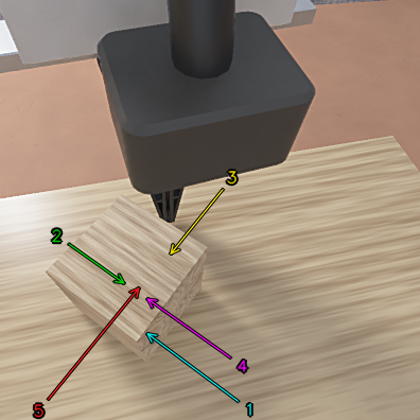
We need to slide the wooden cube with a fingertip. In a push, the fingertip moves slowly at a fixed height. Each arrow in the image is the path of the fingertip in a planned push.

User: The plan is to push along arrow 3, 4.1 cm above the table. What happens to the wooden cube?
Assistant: It slides, and turns clockwise by about 15° (seen from above).
